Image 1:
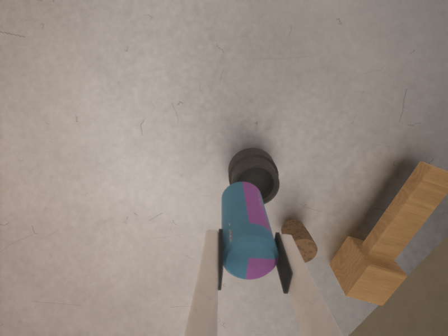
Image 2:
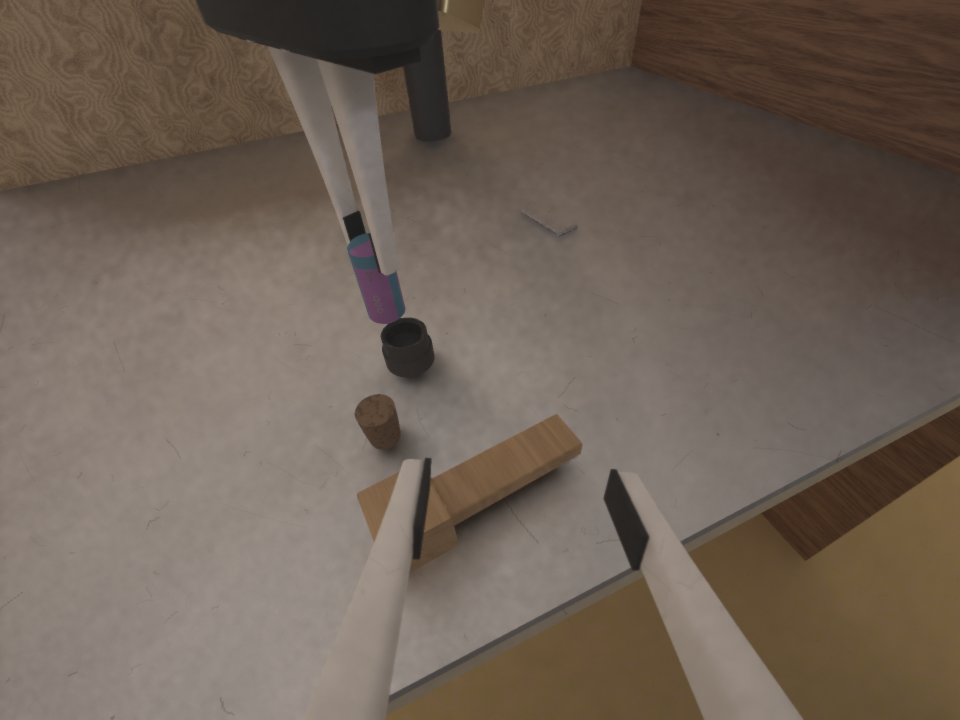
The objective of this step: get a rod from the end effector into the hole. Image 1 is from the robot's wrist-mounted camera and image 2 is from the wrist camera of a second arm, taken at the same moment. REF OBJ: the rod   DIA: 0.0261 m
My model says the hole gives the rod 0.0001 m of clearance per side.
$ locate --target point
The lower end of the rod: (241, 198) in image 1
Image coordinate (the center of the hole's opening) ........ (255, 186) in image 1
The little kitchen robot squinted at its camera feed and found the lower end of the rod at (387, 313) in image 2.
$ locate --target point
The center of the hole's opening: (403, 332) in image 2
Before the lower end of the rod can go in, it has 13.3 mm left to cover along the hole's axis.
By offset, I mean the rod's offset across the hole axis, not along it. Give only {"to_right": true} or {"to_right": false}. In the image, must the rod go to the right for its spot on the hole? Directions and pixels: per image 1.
{"to_right": true}
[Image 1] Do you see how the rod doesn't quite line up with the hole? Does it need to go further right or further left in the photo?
It needs to go further right.
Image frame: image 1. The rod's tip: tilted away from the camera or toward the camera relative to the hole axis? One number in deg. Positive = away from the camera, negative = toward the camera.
0
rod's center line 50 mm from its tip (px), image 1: (248, 250)
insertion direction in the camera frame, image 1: [-0.01, -0.40, 0.92]
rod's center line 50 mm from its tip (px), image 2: (370, 252)
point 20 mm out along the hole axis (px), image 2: (398, 311)
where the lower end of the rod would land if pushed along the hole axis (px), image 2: (391, 327)
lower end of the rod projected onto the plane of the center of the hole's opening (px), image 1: (239, 188)
